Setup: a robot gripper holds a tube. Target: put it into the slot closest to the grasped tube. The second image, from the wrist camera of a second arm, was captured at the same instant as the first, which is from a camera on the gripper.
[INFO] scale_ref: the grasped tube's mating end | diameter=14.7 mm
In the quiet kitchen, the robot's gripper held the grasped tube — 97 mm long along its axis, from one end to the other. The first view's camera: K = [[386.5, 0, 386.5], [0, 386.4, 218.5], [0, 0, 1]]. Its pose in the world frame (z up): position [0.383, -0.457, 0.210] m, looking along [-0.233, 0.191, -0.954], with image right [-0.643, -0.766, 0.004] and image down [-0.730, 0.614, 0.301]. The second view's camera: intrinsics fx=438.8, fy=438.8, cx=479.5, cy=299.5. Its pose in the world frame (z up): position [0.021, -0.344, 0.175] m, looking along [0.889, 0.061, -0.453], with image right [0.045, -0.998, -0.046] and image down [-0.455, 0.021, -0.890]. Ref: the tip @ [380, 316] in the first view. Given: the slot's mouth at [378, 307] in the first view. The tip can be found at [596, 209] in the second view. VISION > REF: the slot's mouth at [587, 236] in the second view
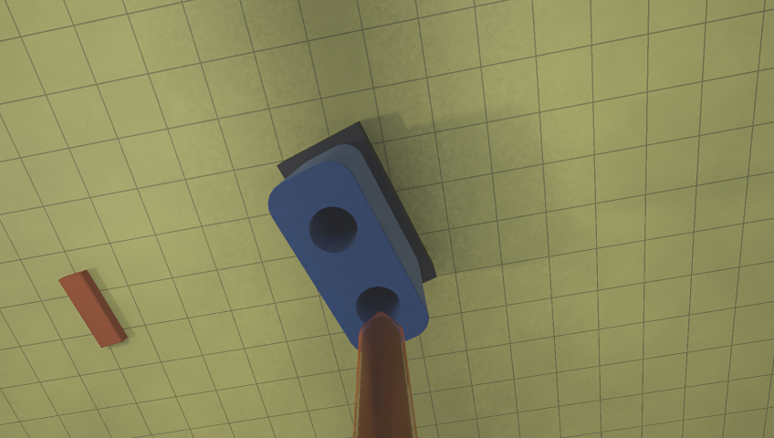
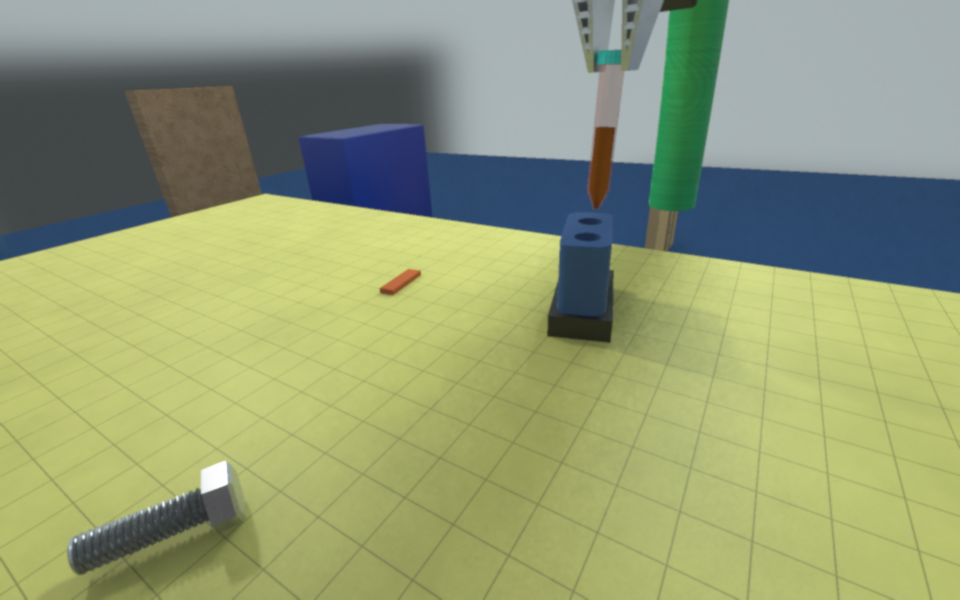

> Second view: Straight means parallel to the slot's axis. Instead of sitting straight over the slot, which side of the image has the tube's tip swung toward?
Left

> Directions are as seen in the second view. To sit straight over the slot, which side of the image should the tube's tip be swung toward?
Right

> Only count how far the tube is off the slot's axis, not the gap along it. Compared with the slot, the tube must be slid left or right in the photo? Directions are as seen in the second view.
Left

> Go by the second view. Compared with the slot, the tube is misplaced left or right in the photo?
Right

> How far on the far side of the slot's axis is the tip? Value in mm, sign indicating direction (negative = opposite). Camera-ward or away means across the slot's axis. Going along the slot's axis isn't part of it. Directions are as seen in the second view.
6
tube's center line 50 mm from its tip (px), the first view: [384, 427]
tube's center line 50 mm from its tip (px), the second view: [604, 133]
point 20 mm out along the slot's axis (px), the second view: [589, 209]
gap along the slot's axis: 18 mm
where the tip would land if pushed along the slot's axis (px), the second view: [594, 234]
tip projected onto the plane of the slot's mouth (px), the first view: [381, 291]

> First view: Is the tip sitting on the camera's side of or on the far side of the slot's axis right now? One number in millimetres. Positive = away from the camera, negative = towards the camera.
-7

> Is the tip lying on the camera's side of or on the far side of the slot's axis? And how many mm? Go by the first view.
camera's side, 7 mm
